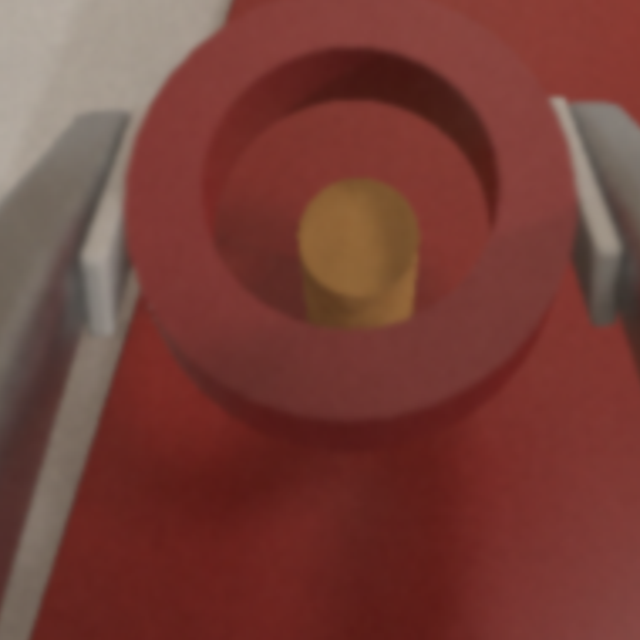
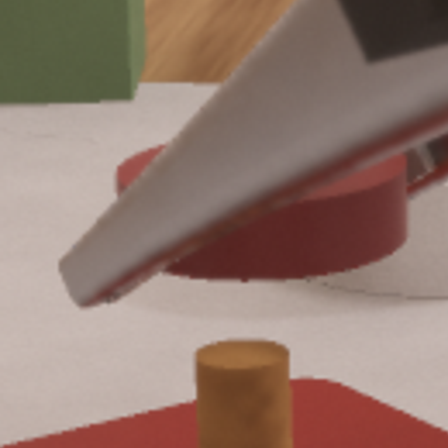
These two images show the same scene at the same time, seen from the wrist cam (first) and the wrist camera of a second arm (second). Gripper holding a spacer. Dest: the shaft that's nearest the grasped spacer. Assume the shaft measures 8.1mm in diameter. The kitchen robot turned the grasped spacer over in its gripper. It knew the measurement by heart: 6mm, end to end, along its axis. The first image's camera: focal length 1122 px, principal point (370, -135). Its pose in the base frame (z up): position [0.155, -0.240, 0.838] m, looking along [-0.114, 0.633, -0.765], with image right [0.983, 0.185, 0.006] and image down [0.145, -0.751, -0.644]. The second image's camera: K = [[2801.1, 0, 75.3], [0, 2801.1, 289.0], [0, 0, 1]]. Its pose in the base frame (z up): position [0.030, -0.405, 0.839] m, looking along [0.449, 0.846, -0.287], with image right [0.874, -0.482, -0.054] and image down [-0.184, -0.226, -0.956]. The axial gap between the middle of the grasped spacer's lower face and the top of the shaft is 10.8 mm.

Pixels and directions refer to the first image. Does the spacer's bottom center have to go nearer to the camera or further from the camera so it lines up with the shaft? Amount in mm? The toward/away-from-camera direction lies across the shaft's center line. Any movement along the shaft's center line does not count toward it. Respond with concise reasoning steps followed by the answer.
The first image: bottom at (351, 224), shaft at (359, 235)
The second image: bottom at (263, 240), shaft at (241, 353)
Let g be the gap along the axis, d the offset away from the first image's camera, and s the offset to the right in the first image
s ≈ -0.4 mm
In the first image it looks 0.6 mm out along the axis: 0.37 g + 0.93 d + 0.01 s = 0.6
In the second image it looks 9.3 mm out along the axis: 0.95 g + 0.23 d + 0.21 s = 9.3
Solving: g = 10.8 mm, d = -3.6 mm
=> 3.6 mm further

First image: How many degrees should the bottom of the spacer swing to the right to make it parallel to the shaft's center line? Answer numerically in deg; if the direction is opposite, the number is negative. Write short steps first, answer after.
Bottom at (351, 224)
10 mm back along its center line: (350, 145)
If it were straight, that would be at (350, 145)
The difference has a component of 0.6 px to the left
At about 19.67 px/mm, that's 0.6 / 19.67 = 0.0 mm
Its top leans asin(0.0 / 10) = 0° that way
=> 0
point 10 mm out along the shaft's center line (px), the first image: (358, 170)
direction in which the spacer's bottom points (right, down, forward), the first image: [0.00, 0.64, 0.77]
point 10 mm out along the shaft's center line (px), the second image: (237, 240)
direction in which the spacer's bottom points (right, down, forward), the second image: [0.06, 0.96, 0.29]
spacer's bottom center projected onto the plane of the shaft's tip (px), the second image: (268, 363)
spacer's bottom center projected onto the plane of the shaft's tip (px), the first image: (353, 290)
